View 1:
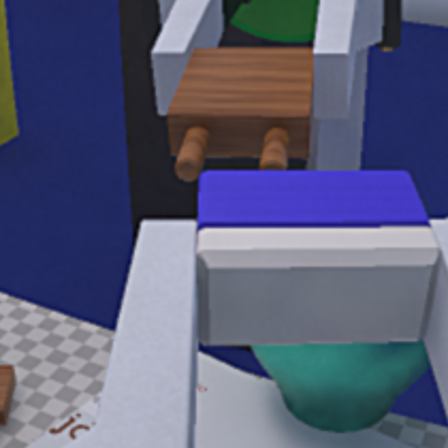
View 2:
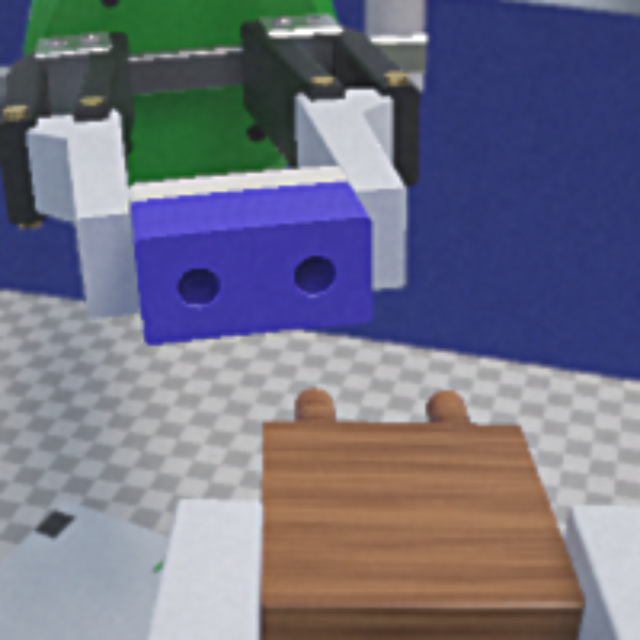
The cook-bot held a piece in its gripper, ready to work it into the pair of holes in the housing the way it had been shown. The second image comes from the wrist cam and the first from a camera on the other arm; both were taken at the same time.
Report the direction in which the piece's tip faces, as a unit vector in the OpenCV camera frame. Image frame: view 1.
[-0.15, 0.53, -0.83]
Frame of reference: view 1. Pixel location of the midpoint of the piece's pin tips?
(229, 171)
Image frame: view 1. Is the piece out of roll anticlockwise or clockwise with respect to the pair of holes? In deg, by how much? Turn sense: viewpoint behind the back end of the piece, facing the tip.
Clockwise, 4°
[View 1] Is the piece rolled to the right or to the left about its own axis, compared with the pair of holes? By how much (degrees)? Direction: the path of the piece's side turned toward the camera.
Left, 4°
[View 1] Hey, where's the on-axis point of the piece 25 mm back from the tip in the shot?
(243, 113)
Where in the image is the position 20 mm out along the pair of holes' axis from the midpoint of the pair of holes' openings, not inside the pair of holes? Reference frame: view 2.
(278, 345)
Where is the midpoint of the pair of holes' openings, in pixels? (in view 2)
(257, 281)
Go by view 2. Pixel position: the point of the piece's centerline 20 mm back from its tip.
(393, 484)
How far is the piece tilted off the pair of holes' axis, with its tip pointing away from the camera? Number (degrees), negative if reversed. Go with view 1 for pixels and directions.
3
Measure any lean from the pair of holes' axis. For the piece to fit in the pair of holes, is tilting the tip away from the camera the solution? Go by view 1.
No
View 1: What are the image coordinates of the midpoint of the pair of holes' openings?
(303, 216)
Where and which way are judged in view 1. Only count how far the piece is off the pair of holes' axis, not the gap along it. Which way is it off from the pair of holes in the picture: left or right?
Left
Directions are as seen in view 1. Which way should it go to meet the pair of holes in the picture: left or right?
Right
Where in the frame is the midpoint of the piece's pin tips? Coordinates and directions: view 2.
(379, 404)
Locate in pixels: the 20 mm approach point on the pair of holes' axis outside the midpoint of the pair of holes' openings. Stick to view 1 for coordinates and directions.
(293, 160)
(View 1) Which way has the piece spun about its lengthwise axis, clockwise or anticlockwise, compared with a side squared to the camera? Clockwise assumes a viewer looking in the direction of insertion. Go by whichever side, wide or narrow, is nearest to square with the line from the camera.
Clockwise
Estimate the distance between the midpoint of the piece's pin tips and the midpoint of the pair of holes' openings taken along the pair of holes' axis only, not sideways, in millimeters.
27.2 mm
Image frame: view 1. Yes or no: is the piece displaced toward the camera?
No
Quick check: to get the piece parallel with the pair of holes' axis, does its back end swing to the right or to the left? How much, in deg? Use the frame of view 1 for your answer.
Left, 9°
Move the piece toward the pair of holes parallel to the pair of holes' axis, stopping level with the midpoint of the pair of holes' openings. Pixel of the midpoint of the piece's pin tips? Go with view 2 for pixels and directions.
(338, 312)
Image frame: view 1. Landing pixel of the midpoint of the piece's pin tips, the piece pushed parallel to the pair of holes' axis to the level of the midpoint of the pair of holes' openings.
(231, 248)
